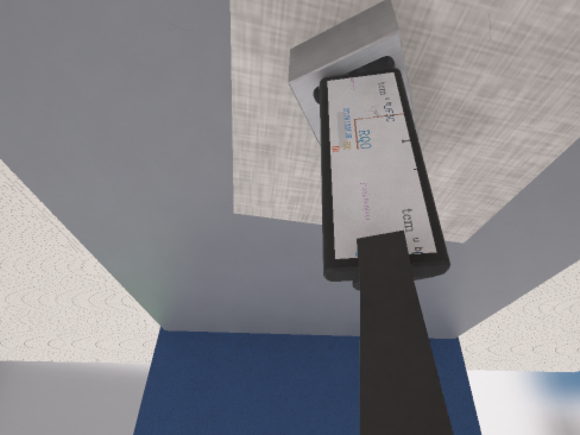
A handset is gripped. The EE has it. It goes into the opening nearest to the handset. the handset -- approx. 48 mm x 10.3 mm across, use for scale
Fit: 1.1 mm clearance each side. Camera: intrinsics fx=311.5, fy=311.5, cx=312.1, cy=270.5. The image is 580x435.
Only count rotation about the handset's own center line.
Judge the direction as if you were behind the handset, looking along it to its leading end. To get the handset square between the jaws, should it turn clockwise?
No
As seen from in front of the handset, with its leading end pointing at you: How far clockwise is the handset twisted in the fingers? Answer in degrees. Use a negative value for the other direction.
-10
